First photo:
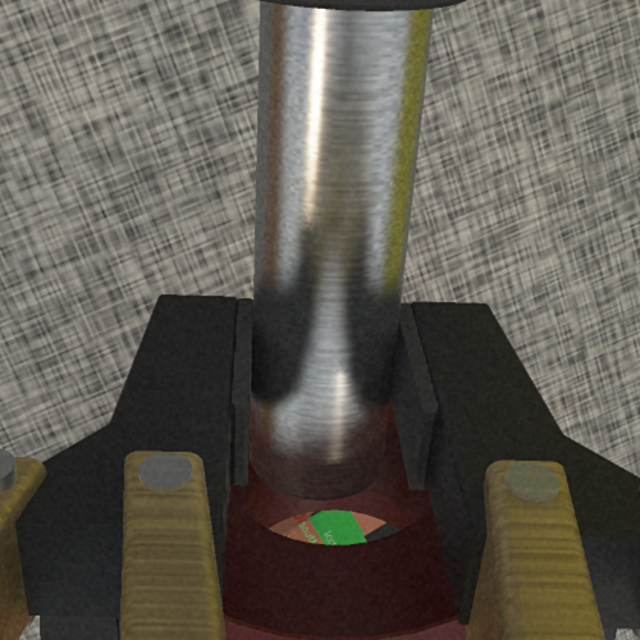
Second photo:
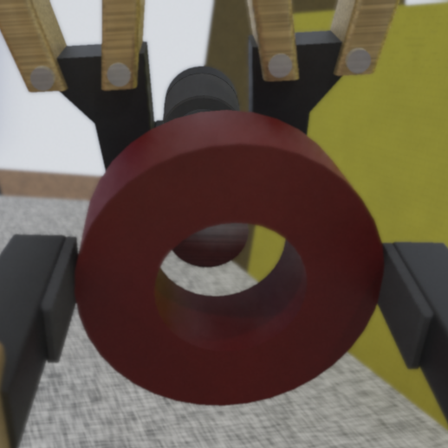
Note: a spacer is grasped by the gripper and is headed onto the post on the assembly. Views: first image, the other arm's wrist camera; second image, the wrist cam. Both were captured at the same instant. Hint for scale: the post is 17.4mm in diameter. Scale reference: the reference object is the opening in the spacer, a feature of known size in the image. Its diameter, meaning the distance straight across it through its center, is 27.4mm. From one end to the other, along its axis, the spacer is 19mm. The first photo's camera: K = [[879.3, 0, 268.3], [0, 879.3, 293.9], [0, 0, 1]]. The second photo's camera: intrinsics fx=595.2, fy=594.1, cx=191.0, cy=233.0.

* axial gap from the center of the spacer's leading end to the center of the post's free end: 2.9 mm
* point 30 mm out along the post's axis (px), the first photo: (305, 617)
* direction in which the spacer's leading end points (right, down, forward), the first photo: [-0.04, -0.89, -0.46]
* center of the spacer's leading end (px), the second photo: (219, 240)
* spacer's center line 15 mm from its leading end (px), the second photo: (228, 279)
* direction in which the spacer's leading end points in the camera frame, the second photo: [-0.07, -0.47, 0.88]
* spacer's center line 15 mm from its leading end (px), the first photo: (334, 556)
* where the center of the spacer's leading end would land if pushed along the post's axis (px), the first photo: (334, 453)
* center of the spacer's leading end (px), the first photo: (333, 471)
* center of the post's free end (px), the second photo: (207, 232)
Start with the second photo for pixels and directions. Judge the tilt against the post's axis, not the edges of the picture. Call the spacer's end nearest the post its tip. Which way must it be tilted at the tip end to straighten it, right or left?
right
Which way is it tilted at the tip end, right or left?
left
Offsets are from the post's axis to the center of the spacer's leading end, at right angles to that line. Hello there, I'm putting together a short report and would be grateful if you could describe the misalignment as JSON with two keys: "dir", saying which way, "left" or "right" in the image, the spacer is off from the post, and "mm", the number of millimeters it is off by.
{"dir": "right", "mm": 2.5}
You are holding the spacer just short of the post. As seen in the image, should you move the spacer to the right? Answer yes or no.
No
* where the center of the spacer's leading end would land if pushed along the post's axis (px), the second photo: (219, 233)
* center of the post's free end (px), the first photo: (316, 455)
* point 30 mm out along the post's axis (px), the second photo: (211, 320)
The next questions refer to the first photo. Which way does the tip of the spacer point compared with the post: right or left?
Left
